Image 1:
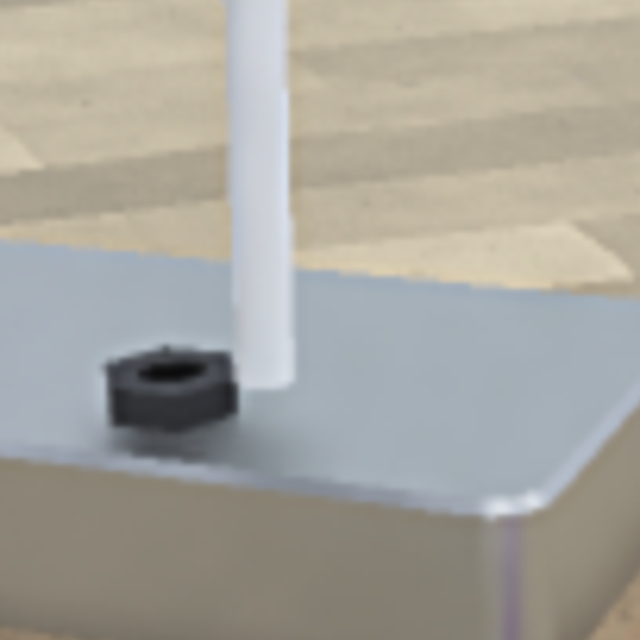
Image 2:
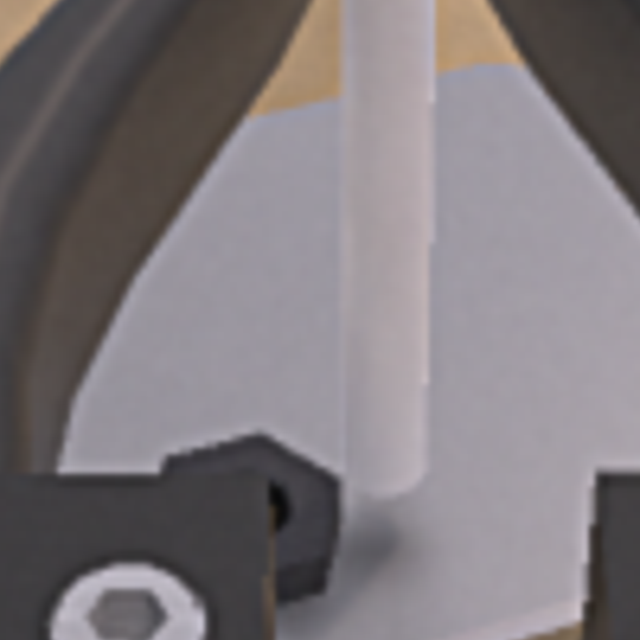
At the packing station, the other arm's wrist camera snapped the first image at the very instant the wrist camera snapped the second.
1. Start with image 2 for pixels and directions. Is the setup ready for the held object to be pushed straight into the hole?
Not yet. Move the held object 10.4 mm left and 3.5 mm towards the camera. Then guide it straight in.
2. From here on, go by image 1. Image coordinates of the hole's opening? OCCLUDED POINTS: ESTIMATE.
[170, 370]
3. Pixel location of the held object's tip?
[265, 379]
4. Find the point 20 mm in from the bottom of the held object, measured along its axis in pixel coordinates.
[259, 192]
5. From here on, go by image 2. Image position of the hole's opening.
[242, 505]
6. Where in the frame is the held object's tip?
[384, 466]
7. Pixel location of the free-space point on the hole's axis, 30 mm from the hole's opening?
[229, 193]
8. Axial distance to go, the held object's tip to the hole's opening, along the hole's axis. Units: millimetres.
0.2 mm
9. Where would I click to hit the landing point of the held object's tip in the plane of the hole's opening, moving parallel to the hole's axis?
[384, 469]
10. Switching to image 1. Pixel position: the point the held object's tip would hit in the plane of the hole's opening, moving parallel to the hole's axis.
[265, 381]
